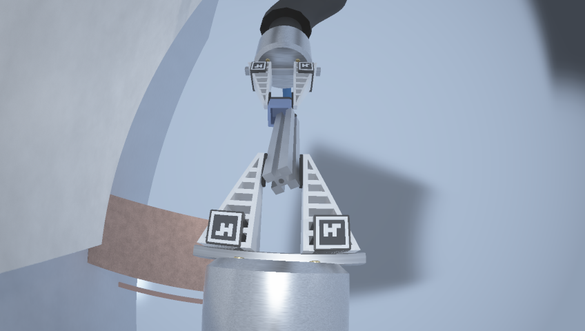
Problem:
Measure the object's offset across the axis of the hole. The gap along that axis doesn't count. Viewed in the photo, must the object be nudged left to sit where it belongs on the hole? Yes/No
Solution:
Yes

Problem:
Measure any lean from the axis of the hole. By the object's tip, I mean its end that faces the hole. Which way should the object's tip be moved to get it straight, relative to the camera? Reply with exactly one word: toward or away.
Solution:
away

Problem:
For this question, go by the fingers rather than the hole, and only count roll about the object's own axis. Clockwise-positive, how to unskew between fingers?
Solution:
+28°

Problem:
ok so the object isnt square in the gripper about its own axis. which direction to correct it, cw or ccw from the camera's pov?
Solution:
cw

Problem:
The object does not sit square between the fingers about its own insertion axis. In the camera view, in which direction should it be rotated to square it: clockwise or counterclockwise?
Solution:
Clockwise

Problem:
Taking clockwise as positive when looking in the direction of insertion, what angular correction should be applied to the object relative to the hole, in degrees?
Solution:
28°

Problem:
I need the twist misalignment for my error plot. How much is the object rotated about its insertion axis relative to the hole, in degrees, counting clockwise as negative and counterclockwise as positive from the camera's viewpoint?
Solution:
28°

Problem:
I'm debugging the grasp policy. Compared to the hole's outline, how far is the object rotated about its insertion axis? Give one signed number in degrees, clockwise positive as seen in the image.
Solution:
-28°
